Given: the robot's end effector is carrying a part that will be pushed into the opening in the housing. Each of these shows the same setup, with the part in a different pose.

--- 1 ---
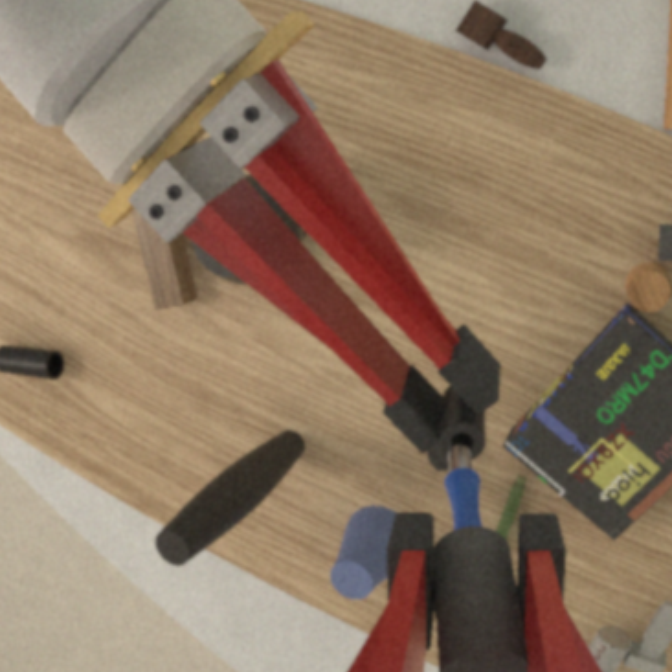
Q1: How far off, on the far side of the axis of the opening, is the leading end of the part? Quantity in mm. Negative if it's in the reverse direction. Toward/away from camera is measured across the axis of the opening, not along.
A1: -9.9
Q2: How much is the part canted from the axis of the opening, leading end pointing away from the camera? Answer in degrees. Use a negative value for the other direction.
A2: -1
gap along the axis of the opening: 19.6 mm

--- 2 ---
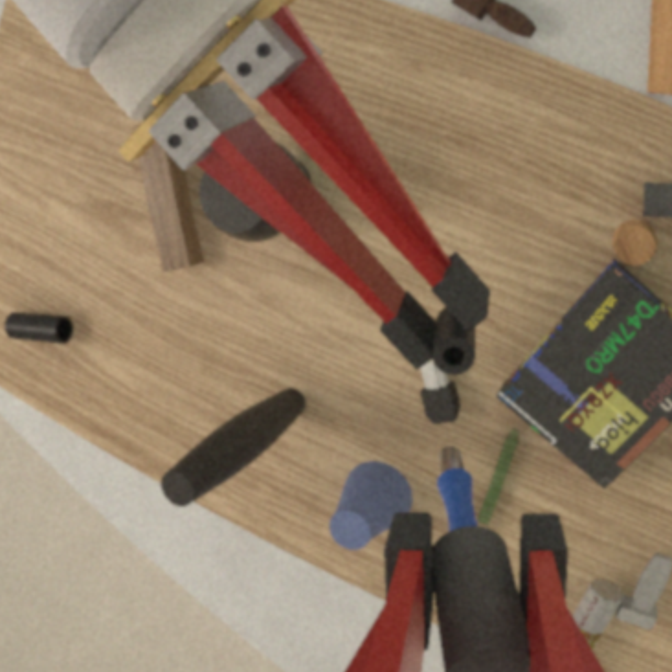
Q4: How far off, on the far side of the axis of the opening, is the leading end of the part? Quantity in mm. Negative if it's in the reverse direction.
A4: 3.7
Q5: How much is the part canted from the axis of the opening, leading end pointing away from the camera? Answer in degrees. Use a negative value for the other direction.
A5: -1
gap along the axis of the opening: 46.8 mm

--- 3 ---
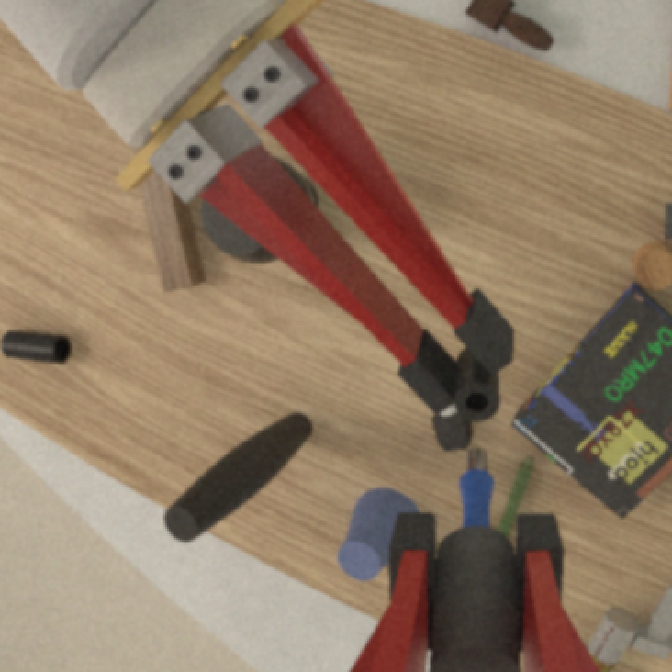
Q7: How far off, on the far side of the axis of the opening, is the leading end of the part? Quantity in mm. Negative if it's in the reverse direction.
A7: 0.0
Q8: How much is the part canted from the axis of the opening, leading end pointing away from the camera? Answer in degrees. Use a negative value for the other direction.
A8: 0
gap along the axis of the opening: 26.6 mm

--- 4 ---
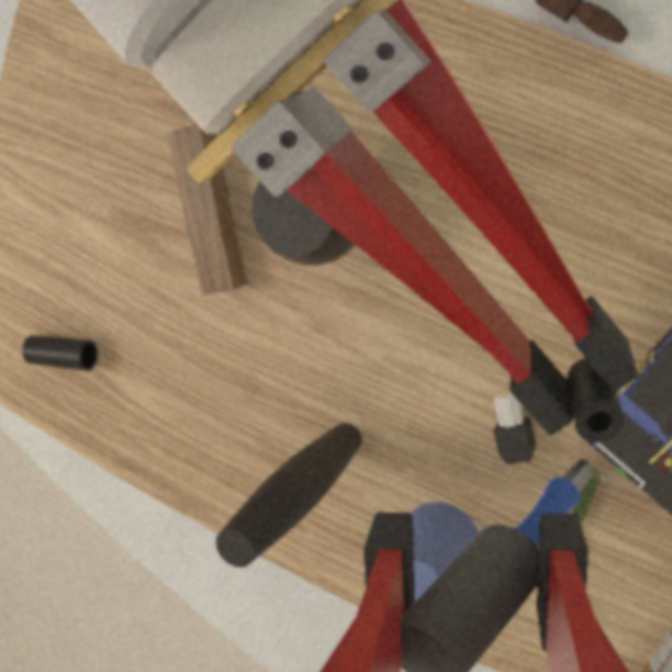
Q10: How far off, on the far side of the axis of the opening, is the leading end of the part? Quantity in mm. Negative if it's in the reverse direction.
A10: 5.2
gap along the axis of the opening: 11.0 mm

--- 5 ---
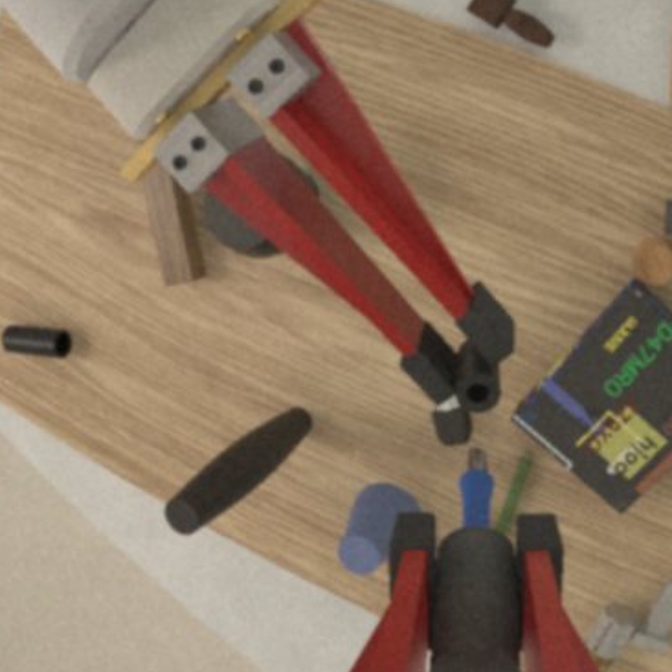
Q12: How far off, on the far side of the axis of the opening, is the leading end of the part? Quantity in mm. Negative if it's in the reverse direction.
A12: 1.5
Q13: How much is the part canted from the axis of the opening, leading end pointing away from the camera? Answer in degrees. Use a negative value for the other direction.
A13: 0
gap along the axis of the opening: 29.1 mm

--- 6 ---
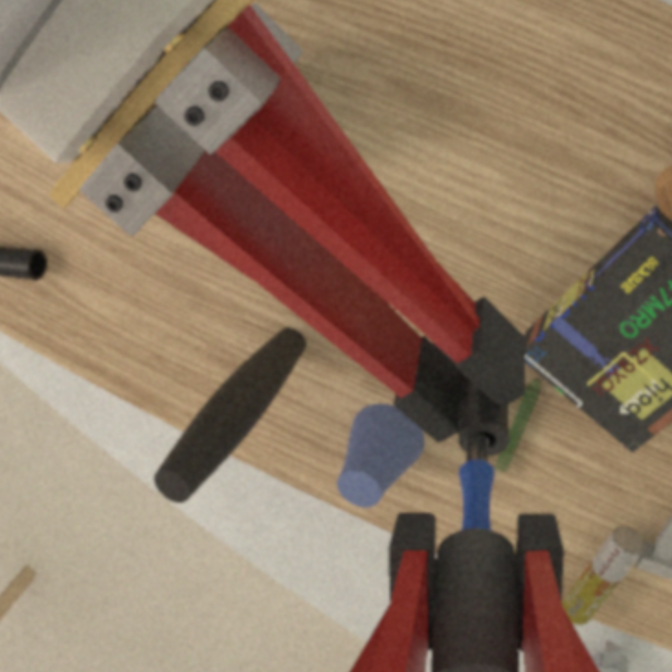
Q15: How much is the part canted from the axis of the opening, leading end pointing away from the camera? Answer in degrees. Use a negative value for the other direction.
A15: 8
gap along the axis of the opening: 0.5 mm

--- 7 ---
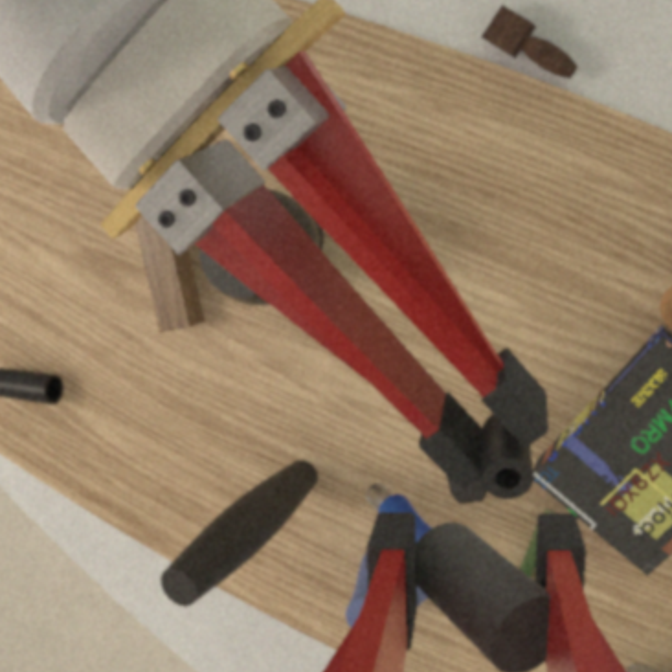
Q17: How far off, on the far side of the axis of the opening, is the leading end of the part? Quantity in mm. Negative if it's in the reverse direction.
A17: 6.3
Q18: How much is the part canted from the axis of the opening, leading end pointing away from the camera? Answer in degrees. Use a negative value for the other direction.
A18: 13
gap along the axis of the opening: 1.6 mm

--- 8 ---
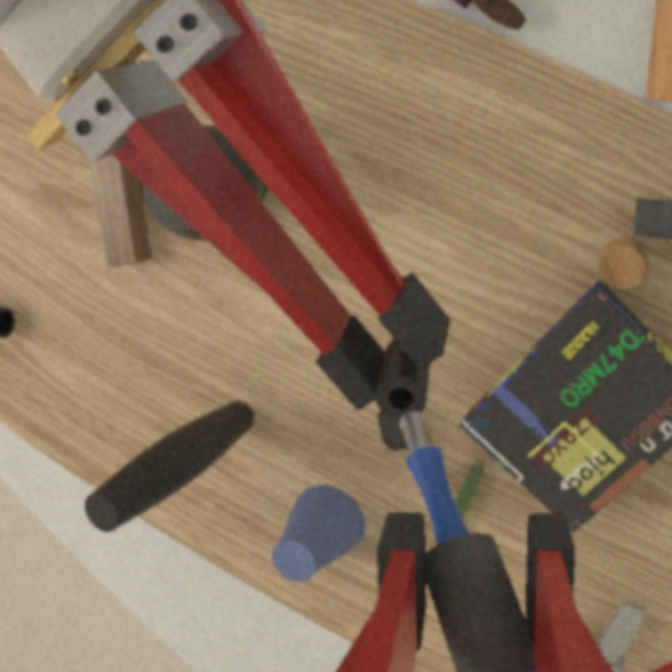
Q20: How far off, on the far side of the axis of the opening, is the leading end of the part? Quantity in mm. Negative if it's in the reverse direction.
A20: -1.4
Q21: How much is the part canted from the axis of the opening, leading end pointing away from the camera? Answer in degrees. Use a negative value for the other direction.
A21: -19
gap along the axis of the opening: 10.7 mm
